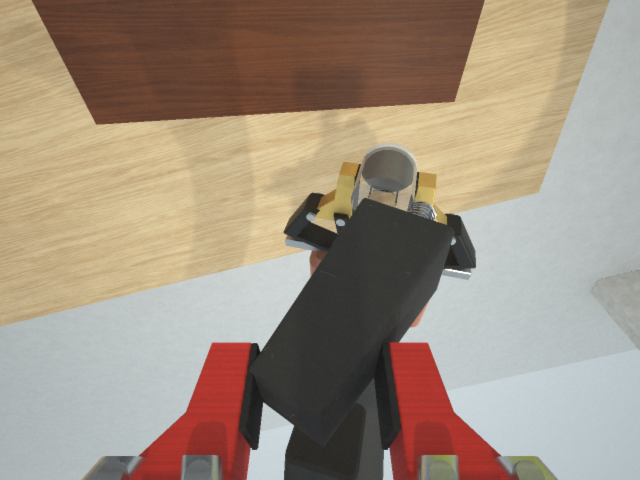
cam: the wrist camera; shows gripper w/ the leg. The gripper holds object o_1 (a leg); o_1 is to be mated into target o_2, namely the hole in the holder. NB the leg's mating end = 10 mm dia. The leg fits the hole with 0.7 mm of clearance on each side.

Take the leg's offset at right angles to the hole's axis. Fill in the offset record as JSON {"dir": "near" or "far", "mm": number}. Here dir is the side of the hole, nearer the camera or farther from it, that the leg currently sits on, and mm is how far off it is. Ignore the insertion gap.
{"dir": "near", "mm": 1.9}

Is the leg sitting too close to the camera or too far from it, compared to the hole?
Too close

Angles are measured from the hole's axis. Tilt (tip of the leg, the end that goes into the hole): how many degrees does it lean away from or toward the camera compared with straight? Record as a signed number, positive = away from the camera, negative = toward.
2°

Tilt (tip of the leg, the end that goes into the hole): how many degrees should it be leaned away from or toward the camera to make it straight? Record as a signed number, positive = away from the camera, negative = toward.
-2°

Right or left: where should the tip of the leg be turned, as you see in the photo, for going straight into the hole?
left

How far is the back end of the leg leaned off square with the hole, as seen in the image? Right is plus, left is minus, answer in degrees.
-19°

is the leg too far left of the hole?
no

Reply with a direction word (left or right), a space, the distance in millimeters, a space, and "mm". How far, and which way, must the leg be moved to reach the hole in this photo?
left 15.7 mm

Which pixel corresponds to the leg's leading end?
(423, 212)

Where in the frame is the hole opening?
(381, 203)

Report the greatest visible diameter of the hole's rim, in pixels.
29

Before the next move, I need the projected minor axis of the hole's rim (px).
23

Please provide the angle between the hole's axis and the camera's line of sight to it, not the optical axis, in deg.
39

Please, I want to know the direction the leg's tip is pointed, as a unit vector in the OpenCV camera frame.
[0.56, -0.59, 0.58]

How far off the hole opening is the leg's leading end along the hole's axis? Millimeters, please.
4.7 mm

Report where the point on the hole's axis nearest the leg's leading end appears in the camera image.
(379, 211)

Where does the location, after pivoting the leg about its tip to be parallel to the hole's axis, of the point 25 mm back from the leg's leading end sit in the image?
(420, 263)

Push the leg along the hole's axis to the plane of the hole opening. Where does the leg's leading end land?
(424, 204)
